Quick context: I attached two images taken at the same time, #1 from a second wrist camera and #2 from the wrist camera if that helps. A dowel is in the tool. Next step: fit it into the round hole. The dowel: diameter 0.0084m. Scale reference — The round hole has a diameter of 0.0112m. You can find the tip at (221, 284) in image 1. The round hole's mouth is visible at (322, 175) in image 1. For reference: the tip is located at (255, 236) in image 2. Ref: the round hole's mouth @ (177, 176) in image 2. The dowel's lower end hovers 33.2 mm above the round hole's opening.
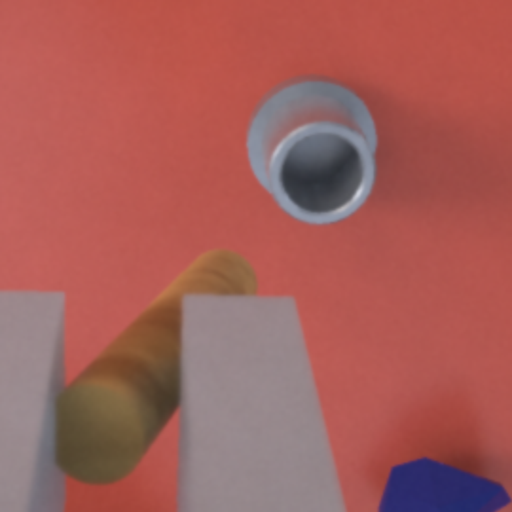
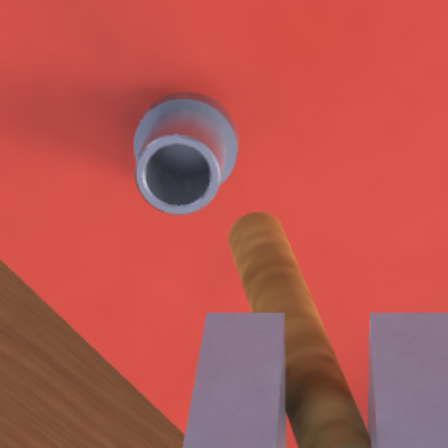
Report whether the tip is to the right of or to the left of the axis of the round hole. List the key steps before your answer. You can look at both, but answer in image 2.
Tip at (255, 236), round hole at (177, 176)
Gap along the axis ≈ 33.2 mm
Pushed straight in, it lands at (264, 160)
Its miss has a component of 82.5 px to the right
Scale that way ≈ 5.84 px/mm
Offset = 82.5 / 5.84 = 14.1 mm
Answer: Right
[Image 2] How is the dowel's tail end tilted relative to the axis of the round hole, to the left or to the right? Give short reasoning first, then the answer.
Tip at (255, 236)
30 mm back along its center line: (300, 355)
If it were straight, that would be at (244, 328)
The difference has a component of 61.6 px to the right
At about 7.72 px/mm, that's 61.6 / 7.72 = 8.0 mm
Its tail end leans asin(8.0 / 30) = 15° that way, so its tip points to the left
Answer: Right
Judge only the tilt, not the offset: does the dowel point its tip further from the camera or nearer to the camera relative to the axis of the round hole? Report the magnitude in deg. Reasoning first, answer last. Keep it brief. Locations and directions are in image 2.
Tip at (255, 236)
30 mm back along its center line: (300, 355)
If it were straight, that would be at (244, 328)
The difference has a component of 19.7 px further from the camera
At about 6.92 px/mm, that's 19.7 / 6.92 = 2.8 mm
Its tail end leans asin(2.8 / 30) = 5° that way, so its tip points nearer to the camera
Answer: Nearer, 5°
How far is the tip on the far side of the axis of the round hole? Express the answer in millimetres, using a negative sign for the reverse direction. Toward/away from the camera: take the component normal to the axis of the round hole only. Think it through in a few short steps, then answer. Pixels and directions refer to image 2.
Image 2: tip at (255, 236), round hole at (177, 176)
Image 1: tip at (221, 284), round hole at (322, 175)
Let g be the gap along the axis, d the offset away from image 2's camera, and s the offset to the right in image 2
s ≈ 14.1 mm
In image 2 it looks 5.4 mm out along the axis: 0.37 g + 0.93 d - 0.08 s = 5.4
In image 1 it looks 7.9 mm out along the axis: 0.33 g - 0.77 d - 0.54 s = 7.9
Solving: g = 32.9 mm, d = -6.1 mm
Answer: -6.1
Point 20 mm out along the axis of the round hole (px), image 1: (340, 225)
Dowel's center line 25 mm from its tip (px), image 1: (172, 342)
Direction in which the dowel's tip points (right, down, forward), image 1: [0.24, -0.28, 0.93]
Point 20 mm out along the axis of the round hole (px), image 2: (164, 220)
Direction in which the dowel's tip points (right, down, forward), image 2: [-0.24, -0.48, 0.84]
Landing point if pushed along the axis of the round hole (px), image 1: (211, 192)
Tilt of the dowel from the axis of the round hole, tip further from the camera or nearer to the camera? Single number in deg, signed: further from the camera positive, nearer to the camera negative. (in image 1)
12
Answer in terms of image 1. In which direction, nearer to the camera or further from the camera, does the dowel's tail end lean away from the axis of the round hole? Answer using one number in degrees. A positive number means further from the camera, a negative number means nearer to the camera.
-12
